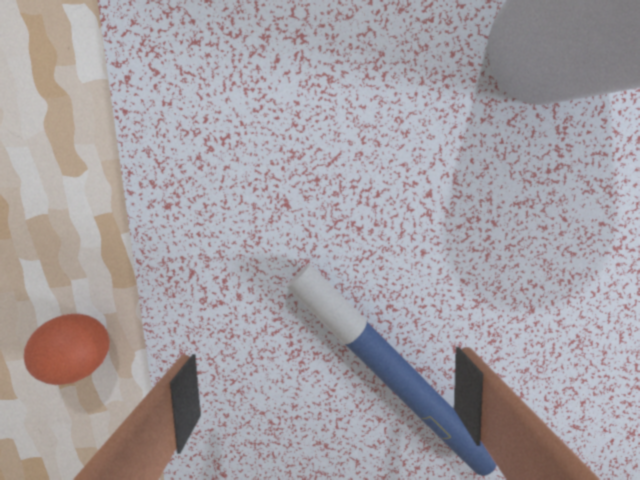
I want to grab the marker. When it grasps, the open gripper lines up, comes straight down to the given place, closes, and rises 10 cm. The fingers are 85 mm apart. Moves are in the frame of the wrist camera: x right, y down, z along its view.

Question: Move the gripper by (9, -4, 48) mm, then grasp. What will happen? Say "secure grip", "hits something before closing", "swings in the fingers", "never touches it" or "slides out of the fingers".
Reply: slides out of the fingers

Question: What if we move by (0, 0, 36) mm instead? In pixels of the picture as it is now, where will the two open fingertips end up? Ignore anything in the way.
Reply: (229, 348) and (420, 343)
